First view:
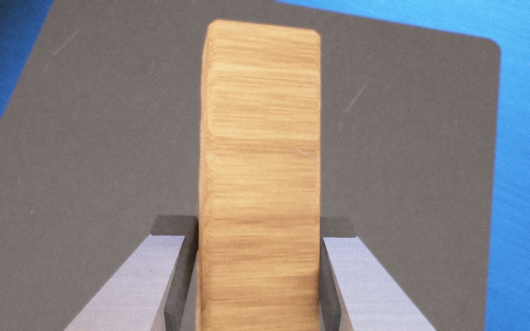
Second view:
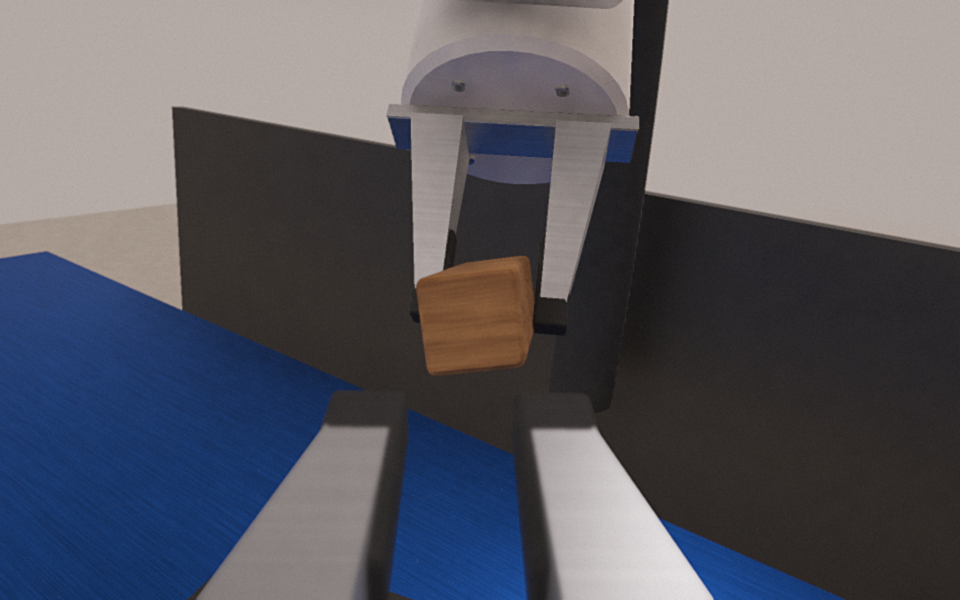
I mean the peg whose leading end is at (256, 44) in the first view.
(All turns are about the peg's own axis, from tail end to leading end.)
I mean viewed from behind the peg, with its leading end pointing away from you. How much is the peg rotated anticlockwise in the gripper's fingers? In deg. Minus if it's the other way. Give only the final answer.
-12
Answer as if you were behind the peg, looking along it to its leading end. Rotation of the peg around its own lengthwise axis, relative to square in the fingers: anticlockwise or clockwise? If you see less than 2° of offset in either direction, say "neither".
clockwise
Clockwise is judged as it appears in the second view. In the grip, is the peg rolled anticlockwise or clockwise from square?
anticlockwise
